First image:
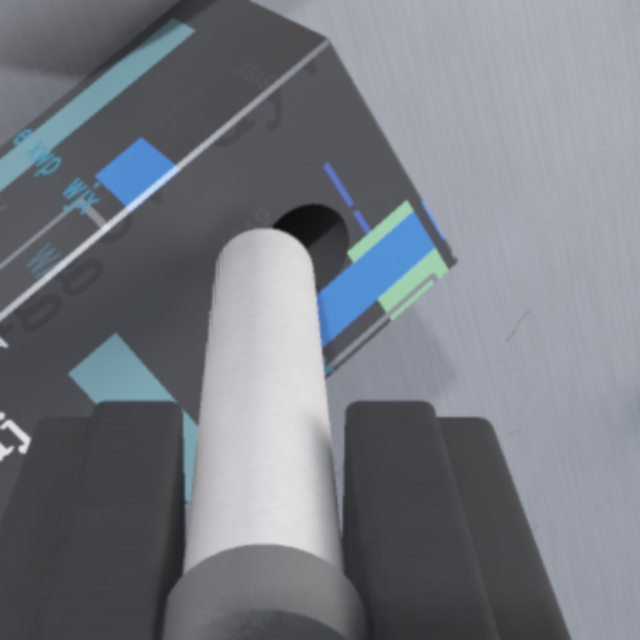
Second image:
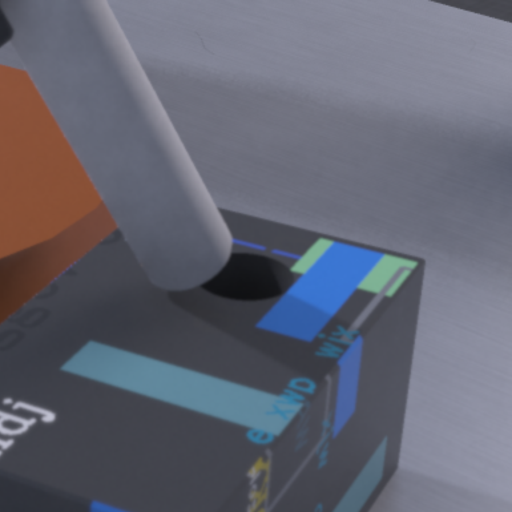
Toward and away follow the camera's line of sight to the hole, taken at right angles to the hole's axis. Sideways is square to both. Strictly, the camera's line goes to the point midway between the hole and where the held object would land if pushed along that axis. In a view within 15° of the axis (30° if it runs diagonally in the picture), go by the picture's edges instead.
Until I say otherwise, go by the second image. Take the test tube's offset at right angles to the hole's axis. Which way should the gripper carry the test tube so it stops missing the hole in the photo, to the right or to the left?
It should carry it to the right.

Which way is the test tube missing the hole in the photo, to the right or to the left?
It's missing it to the left.

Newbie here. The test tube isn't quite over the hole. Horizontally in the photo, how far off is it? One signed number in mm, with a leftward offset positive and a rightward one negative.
+6.7 mm

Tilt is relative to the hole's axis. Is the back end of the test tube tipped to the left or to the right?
left

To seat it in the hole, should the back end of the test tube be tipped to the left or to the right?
right

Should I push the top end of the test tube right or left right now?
Right

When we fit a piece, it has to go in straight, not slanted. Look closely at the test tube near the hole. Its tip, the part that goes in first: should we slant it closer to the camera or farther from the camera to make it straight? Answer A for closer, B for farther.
A

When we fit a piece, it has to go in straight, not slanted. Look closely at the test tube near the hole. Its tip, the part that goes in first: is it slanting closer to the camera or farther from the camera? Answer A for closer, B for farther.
B

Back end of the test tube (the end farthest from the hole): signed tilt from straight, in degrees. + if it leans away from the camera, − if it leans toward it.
-12°

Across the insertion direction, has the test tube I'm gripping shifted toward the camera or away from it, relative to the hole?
It has shifted toward the camera.

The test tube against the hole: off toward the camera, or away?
toward the camera
